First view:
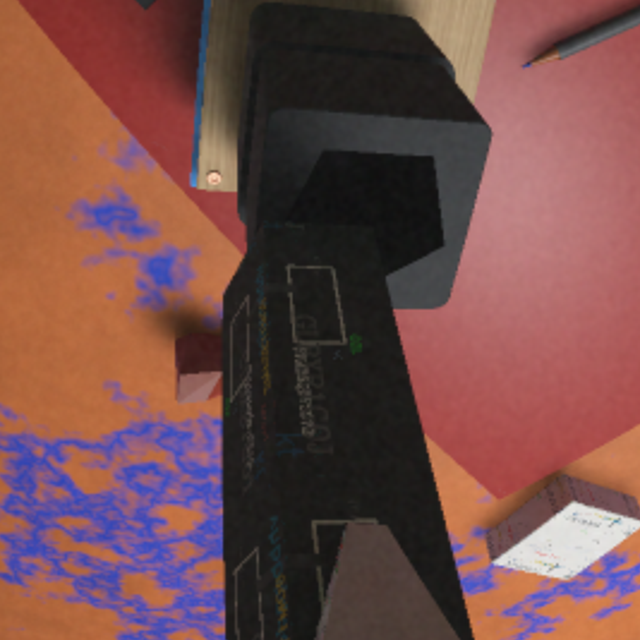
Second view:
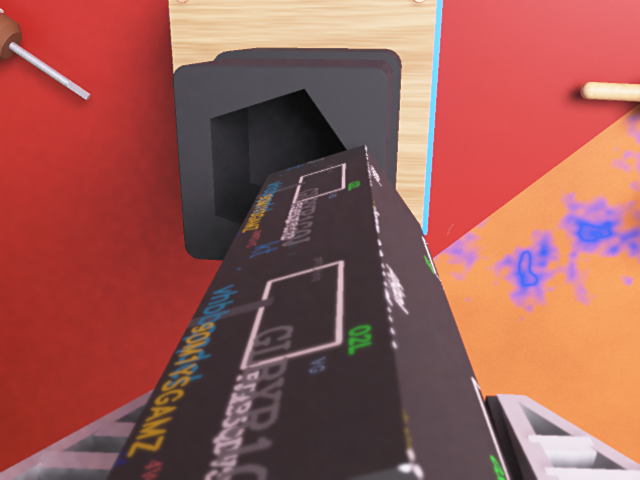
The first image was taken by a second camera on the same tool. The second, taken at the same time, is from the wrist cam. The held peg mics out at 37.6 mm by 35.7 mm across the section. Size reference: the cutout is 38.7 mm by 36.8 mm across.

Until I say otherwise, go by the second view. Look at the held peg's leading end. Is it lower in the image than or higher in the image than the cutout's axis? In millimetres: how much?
11.5 mm lower
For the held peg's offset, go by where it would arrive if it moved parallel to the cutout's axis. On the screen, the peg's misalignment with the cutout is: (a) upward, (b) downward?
(b) downward
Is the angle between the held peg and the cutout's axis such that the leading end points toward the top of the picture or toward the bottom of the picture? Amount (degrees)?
0°
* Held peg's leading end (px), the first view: (308, 279)
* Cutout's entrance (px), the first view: (367, 219)
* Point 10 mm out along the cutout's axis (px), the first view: (375, 245)
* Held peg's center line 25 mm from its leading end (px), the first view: (319, 364)
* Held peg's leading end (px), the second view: (336, 222)
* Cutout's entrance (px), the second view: (278, 170)
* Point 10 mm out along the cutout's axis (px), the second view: (269, 180)
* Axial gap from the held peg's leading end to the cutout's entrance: 3.2 mm
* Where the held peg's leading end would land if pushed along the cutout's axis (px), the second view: (338, 218)
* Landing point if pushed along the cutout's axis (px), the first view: (307, 271)
